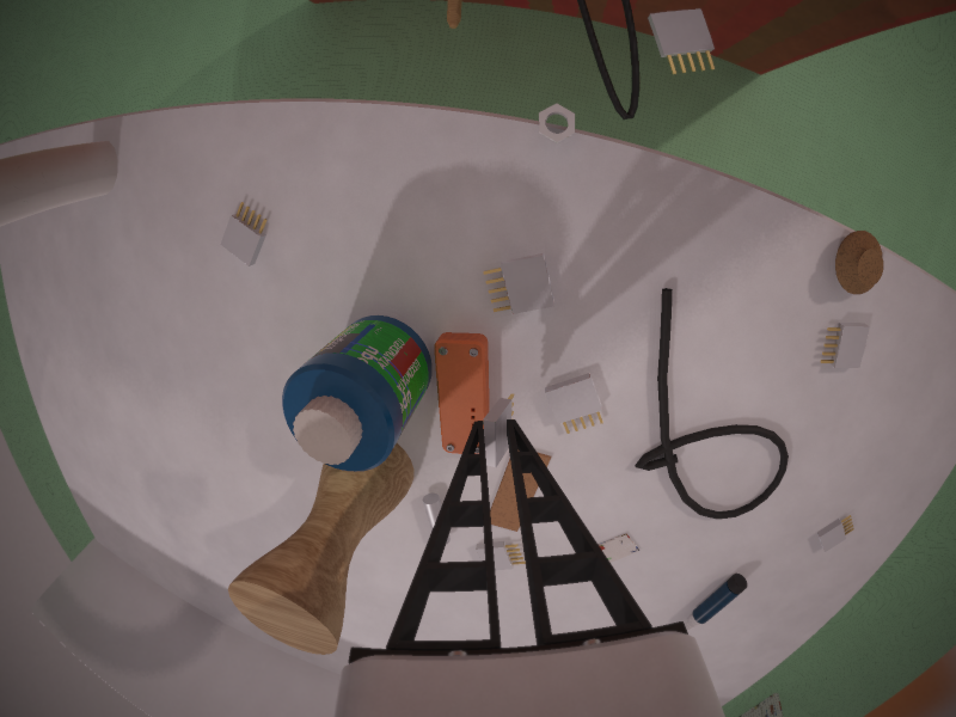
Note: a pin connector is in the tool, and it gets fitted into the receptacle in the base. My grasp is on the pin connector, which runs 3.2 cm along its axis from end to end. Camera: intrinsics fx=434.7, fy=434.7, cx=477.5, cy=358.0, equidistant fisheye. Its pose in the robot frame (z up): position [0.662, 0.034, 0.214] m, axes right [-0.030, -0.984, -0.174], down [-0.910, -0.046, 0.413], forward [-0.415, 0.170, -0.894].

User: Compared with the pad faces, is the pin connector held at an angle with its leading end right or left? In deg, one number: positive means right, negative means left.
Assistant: 25

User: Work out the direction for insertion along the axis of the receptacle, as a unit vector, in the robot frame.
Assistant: [0.00, 0.00, -1.00]

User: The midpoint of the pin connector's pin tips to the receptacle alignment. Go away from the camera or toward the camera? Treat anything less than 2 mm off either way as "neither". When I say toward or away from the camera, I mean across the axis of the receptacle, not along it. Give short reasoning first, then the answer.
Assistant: Leading end at [512, 411], receptacle at [473, 425]
Gap along the axis ≈ 8.4 mm
Pushed straight in, it lands at [514, 403]
Its miss has a component of 31.3 px toward the camera
Scale that way ≈ 1.52 px/mm
Offset = 31.3 / 1.52 = 20.6 mm
=> Away

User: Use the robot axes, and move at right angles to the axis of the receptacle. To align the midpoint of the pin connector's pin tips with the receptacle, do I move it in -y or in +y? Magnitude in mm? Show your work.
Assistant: Move right ≈ -18.5 mm, along [-0.23, -0.97, 0.00]
Move away from the camera ≈ 20.7 mm, along [-0.97, 0.23, 0.00]
y: -18.5 × -0.97 + 20.7 × 0.23 = 22.7 mm
=> 22.7 mm +y

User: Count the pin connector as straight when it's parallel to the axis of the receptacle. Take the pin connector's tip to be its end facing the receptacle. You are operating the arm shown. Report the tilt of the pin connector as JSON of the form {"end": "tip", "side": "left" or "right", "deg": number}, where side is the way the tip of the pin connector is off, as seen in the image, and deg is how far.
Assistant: {"end": "tip", "side": "right", "deg": 13}

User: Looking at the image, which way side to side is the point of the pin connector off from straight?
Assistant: Right

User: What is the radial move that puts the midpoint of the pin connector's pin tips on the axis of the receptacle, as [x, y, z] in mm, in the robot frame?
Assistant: [-15.7, 22.8, 0.0]

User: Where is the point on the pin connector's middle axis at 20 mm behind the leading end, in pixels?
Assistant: [498, 431]

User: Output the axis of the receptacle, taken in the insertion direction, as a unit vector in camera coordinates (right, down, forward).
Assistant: [0.17, -0.41, 0.89]

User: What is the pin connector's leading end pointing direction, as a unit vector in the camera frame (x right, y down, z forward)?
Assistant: [0.40, -0.38, 0.83]

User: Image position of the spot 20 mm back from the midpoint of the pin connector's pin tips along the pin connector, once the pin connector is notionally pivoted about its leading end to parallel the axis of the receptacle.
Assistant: [508, 433]
